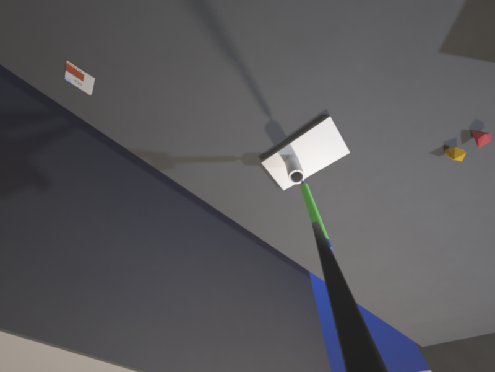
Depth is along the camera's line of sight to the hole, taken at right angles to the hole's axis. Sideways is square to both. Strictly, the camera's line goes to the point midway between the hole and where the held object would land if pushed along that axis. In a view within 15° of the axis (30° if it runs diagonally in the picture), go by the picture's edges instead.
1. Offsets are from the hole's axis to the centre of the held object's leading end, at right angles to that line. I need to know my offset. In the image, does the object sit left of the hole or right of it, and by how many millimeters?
Right of it, 4.6 mm
